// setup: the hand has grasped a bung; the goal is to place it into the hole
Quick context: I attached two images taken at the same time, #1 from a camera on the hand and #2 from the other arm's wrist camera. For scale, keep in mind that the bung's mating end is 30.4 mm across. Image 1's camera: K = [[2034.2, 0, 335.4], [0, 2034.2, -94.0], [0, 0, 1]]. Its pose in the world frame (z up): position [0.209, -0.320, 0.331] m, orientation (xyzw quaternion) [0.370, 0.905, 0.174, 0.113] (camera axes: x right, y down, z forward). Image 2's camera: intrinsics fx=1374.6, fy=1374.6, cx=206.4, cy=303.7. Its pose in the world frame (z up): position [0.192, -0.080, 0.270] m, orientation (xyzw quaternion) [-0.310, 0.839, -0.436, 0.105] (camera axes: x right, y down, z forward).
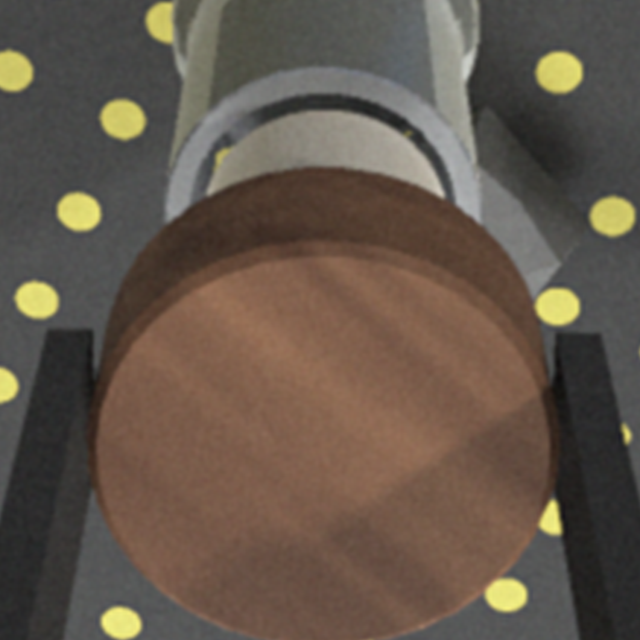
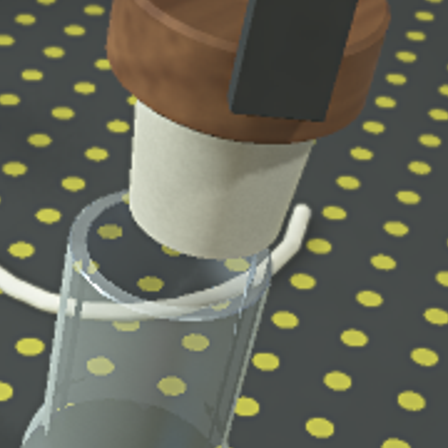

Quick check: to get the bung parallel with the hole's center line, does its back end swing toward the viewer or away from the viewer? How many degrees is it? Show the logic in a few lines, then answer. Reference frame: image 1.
If it were straight, the bung would be seen about 28° from end-on
It's seen about 28° from end-on
Its back end leans 28 - 28 = 0°
=> 0°

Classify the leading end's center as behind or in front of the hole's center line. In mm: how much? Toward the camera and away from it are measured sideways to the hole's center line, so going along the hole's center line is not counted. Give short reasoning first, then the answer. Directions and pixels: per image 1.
Image 1: leading end at (325, 221), hole at (323, 215)
Image 2: leading end at (205, 210), hole at (172, 249)
Let g be the gap along the axis, d the offset away from image 1's camera, and s the offset to the right in image 1
s ≈ 0.2 mm
In image 1 it looks 0.7 mm out along the axis: 0.47 g + 0.88 d = 0.7
In image 2 it looks 7.9 mm out along the axis: 0.79 g - 0.13 d - 0.6 s = 7.9
Solving: g = 9.5 mm, d = -4.3 mm
=> In front, 4.3 mm
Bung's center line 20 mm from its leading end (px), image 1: (324, 315)
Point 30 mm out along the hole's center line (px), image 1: (321, 354)
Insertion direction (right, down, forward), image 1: [0.00, -0.33, 0.94]
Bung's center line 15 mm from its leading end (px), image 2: (221, 139)
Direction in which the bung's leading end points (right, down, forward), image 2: [-0.18, 0.74, 0.64]
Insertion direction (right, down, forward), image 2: [-0.18, 0.74, 0.64]
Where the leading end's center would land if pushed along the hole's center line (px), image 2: (195, 252)
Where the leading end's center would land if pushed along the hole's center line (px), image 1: (325, 181)

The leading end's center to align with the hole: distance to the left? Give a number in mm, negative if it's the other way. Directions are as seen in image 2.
+4.2
